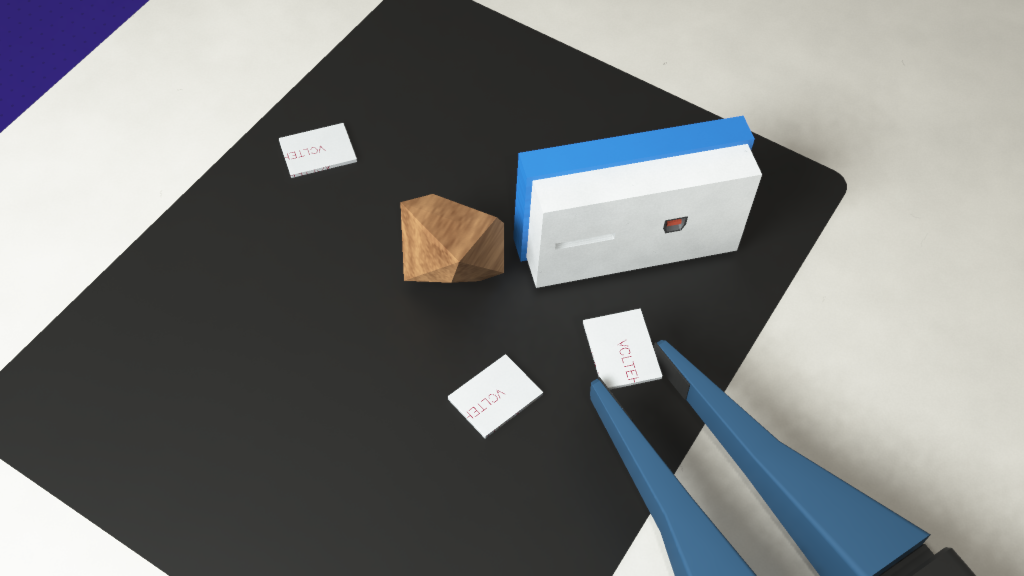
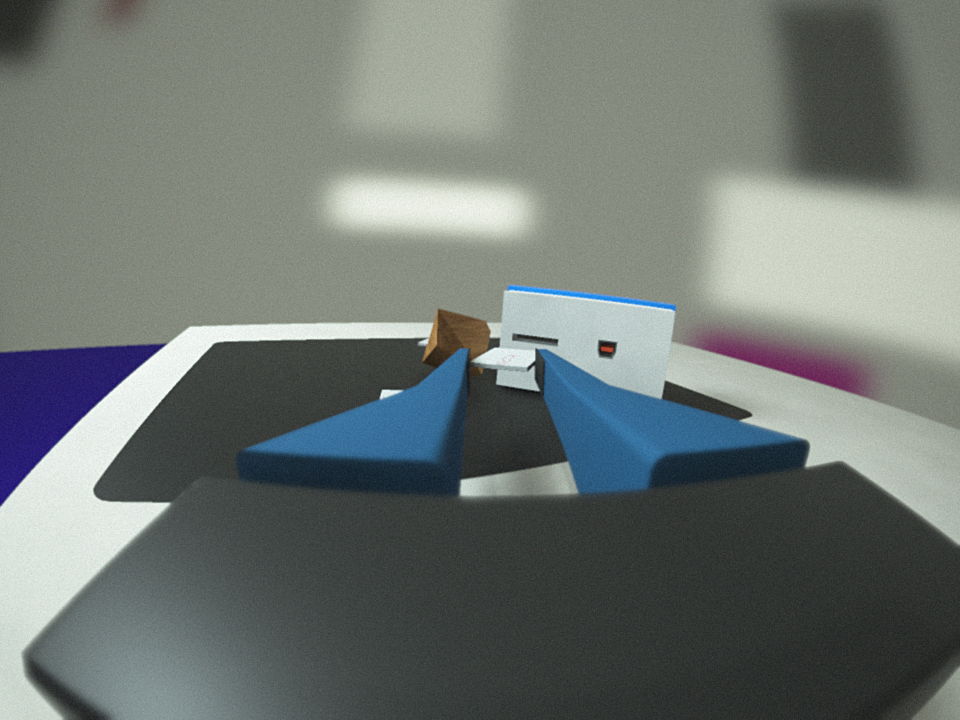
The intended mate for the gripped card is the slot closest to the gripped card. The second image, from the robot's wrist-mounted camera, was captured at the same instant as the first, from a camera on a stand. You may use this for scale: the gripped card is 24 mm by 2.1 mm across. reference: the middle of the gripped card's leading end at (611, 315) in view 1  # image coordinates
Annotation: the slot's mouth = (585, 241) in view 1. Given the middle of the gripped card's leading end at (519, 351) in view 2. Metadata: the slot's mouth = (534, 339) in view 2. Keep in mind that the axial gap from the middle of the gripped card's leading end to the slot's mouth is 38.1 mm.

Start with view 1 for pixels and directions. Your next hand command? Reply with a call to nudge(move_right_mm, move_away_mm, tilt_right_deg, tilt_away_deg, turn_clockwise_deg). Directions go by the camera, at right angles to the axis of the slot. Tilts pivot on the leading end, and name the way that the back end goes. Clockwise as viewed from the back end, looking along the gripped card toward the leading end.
nudge(-0.2, -0.4, 2, -1, 4)
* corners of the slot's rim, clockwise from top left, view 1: (555, 243), (615, 232), (614, 239), (554, 249)
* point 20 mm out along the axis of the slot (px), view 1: (598, 279)
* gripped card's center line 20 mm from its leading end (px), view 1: (624, 357)
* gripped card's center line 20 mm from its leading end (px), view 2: (506, 360)
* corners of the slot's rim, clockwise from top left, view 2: (512, 333), (558, 339), (557, 346), (511, 340)
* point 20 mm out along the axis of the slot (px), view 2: (527, 345)
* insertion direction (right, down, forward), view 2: [0.32, -0.18, 0.93]
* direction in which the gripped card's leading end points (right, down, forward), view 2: [0.35, -0.20, 0.91]
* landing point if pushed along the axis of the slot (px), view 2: (535, 340)
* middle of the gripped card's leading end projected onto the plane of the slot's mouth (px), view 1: (585, 241)

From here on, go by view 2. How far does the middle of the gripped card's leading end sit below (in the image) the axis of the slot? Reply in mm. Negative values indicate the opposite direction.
0
